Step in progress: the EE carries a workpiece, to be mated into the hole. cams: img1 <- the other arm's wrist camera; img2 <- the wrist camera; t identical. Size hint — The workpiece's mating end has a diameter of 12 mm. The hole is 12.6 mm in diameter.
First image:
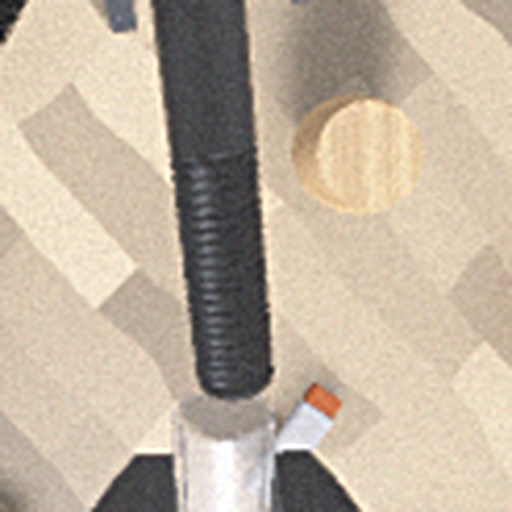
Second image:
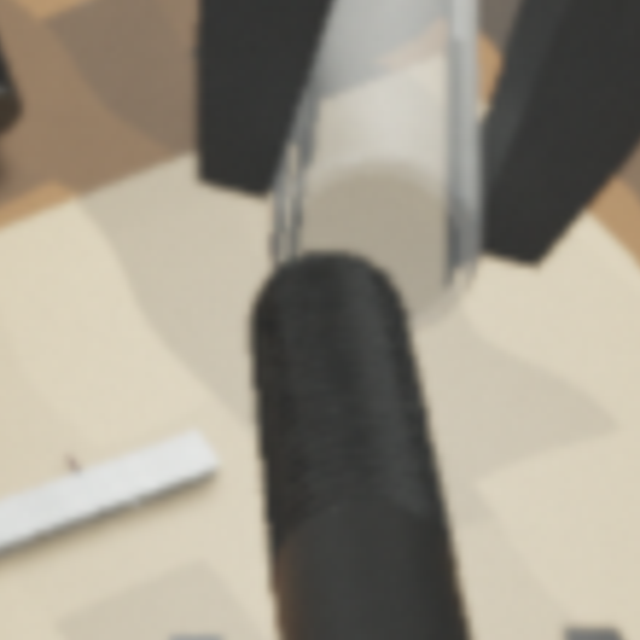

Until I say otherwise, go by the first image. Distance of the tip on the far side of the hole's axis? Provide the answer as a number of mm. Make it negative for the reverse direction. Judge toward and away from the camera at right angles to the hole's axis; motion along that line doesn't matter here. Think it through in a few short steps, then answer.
The first image: tip at [235, 378], hole at [222, 413]
The second image: tip at [326, 319], hole at [373, 251]
Let g be the gap along the axis, d the offset away from the first image's camera, and s the offset to the right in the first image
s ≈ 2.1 mm
In the first image it looks 5.3 mm out along the axis: 0.84 g + 0.55 d = 5.3
In the second image it looks 5.2 mm out along the axis: 0.47 g + 0.86 d - 0.21 s = 5.2
Solving: g = 3.1 mm, d = 4.8 mm
Final answer: +4.8

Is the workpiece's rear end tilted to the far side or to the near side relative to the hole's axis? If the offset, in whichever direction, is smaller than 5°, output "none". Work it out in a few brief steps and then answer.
If it were straight, the workpiece would be seen about 59° from end-on
It's seen about 52° from end-on
Its rear end leans 59 - 52 = 7° to the near side, so its tip points to the far side
Final answer: near side

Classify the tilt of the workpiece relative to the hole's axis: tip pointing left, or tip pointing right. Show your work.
Tip at [235, 378]
50 mm back along its center line: [204, 66]
If it were straight, that would be at [231, 53]
The difference has a component of 27.1 px left
At about 7.85 px/mm, that's 27.1 / 7.85 = 3.5 mm
Its rear end leans asin(3.5 / 50) = 4° that way, so its tip points right
Final answer: right

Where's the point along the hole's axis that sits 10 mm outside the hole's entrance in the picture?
[221, 355]

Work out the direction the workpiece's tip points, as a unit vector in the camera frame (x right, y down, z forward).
[0.08, 0.72, 0.68]

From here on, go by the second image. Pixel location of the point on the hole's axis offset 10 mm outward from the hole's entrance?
[370, 317]

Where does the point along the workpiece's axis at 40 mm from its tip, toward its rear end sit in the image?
[365, 585]

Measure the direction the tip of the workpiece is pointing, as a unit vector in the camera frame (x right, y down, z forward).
[0.04, -0.44, 0.90]

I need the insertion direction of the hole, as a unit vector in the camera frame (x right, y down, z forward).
[0.13, -0.51, 0.85]

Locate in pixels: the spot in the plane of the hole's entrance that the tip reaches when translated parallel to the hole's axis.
[328, 299]

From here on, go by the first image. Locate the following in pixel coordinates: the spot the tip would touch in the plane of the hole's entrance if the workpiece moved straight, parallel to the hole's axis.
[236, 396]

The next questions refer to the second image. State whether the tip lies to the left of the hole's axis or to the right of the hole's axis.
left

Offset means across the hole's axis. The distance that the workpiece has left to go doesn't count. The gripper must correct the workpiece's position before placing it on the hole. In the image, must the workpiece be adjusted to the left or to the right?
To the right

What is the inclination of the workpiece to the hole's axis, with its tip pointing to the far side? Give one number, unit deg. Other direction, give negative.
+5
